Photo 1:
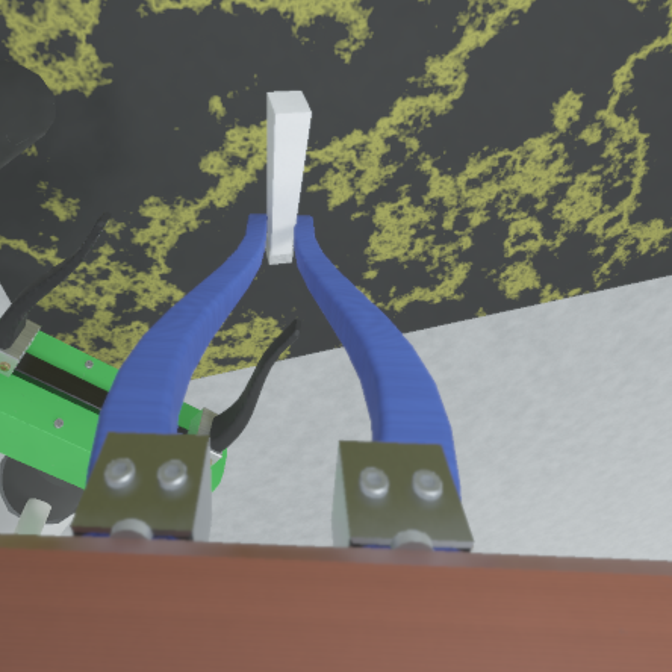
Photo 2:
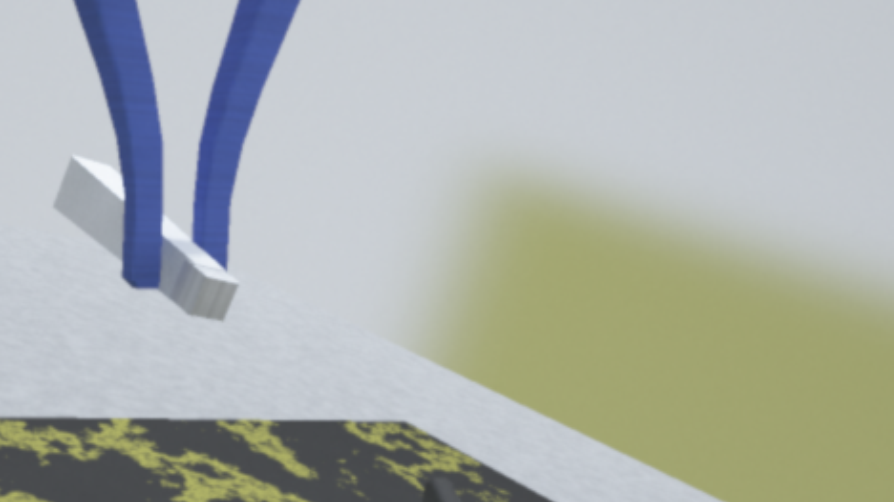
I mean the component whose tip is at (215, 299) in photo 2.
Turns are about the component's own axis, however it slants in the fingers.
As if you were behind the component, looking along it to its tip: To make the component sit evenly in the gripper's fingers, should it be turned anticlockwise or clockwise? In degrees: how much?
Clockwise, 12°

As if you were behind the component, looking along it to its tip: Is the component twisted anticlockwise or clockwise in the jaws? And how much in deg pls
Anticlockwise, 12°
